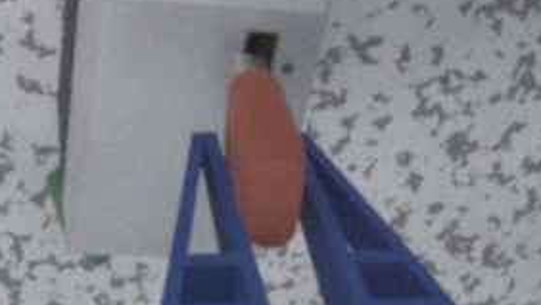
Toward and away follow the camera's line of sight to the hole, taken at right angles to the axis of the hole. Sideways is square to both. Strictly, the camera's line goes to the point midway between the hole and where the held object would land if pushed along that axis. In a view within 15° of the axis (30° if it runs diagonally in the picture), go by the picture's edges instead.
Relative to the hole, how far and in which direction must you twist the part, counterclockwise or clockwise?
Twist it 3° clockwise.
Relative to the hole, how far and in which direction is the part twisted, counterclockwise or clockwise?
It's twisted 3° counterclockwise.
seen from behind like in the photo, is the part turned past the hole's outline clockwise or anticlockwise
anticlockwise
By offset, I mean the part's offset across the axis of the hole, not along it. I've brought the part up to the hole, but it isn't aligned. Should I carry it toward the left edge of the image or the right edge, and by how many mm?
The right edge, 3.2 mm
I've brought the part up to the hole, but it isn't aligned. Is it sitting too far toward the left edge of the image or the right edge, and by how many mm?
The left edge, 3.2 mm
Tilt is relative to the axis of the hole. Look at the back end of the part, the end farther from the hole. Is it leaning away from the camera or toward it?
Toward it
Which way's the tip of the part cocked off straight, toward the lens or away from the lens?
Away
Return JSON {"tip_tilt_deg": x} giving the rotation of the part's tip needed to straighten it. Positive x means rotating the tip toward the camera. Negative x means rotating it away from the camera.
{"tip_tilt_deg": 15}
